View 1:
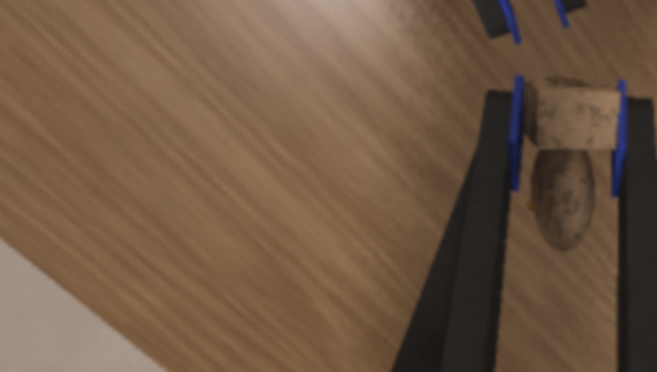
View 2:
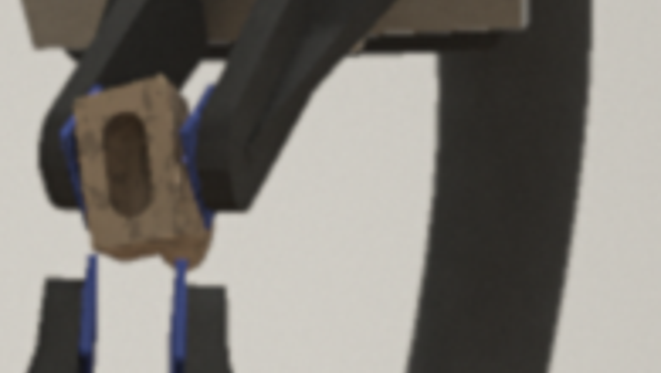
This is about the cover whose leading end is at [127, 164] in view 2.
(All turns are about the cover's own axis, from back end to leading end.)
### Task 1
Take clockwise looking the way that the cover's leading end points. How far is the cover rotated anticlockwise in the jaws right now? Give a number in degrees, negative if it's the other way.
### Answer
-13
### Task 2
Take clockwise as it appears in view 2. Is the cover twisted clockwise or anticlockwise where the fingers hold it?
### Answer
Anticlockwise
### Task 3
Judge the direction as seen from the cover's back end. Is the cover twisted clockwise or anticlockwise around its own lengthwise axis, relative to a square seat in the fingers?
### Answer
Clockwise
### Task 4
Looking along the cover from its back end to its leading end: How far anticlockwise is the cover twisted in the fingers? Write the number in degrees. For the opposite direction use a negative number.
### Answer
-13
